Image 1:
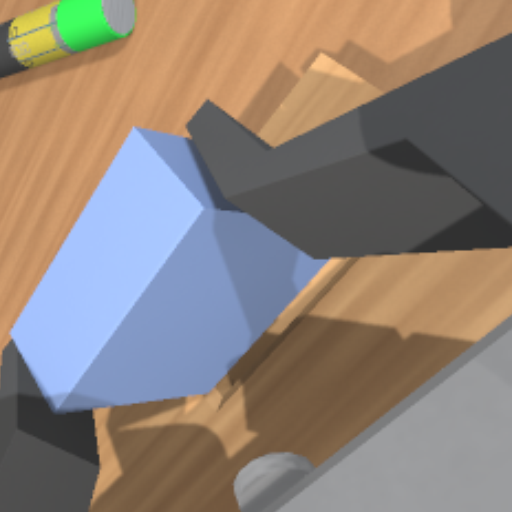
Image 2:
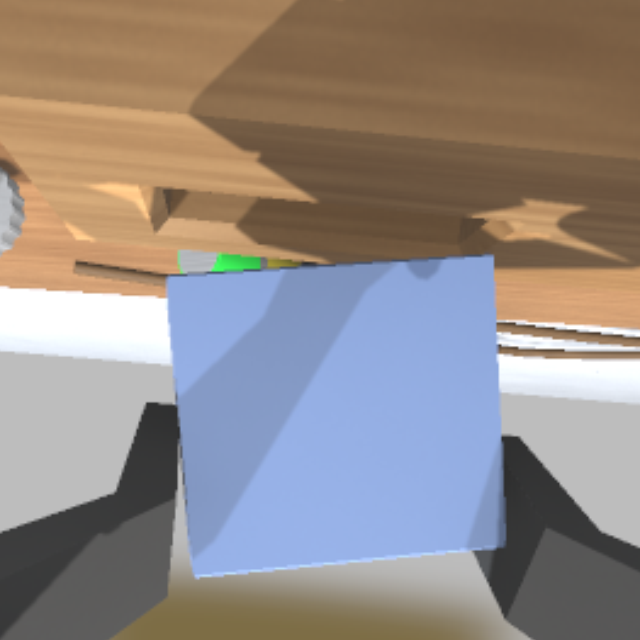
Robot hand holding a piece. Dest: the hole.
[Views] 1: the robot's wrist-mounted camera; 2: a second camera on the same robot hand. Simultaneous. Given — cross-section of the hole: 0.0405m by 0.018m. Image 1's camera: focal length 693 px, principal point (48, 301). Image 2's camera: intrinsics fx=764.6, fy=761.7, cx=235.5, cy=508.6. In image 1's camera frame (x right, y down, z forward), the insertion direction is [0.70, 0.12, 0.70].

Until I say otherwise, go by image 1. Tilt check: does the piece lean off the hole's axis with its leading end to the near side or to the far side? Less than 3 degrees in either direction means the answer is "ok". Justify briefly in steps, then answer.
Leading end at (248, 283)
30 mm back along its center line: (117, 280)
If it were straight, that would be at (137, 252)
The difference has a component of 12.8 px to the far side
At about 5.59 px/mm, that's 12.8 / 5.59 = 2.3 mm
Its tail end leans asin(2.3 / 30) = 4° that way, so its leading end points to the near side
So: Near side

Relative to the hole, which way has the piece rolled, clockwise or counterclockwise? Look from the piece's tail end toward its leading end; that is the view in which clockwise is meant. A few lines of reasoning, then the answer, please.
Across its leading end, its midline runs from (184, 358) to (325, 191)
Matched to the hole, that would run from (189, 364) to (318, 185)
So it's rolled about 4° clockwise
So: Clockwise

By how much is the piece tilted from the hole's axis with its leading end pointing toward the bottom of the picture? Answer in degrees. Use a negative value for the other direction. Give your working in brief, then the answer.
Leading end at (248, 283)
30 mm back along its center line: (117, 280)
If it were straight, that would be at (137, 252)
The difference has a component of 33.5 px toward the bottom of the picture
At about 7.29 px/mm, that's 33.5 / 7.29 = 4.6 mm
Its tail end leans asin(4.6 / 30) = 9° that way, so its leading end points toward the top of the picture
So: -9

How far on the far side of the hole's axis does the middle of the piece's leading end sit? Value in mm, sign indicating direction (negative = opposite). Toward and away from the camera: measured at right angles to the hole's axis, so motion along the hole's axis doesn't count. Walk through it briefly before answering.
Image 1: leading end at (248, 283), hole at (258, 278)
Image 2: leading end at (319, 277), hole at (321, 229)
Let g be the gap along the axis, d the offset away from image 1's camera, and s the offset downward in image 1
s ≈ 1.2 mm
In image 1 it looks 1.3 mm out along the axis: 0.5 g + 0.87 d - 0.01 s = 1.3
In image 2 it looks 5.7 mm out along the axis: 0.97 g + 0.24 d - 0.09 s = 5.7
Solving: g = 6.5 mm, d = -2.3 mm
So: -2.3
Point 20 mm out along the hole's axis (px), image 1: (194, 259)
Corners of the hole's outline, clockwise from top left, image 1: (301, 154), (381, 217), (216, 396), (160, 327)
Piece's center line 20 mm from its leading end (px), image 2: (330, 435)
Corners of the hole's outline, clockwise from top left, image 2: (157, 192), (502, 225), (456, 259), (168, 232)
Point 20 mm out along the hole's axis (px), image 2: (305, 385)
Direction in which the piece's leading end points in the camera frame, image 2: [-0.08, -0.99, -0.11]
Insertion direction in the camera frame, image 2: [0.09, -0.99, -0.10]
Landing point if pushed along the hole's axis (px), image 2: (324, 224)
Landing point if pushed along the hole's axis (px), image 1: (267, 288)
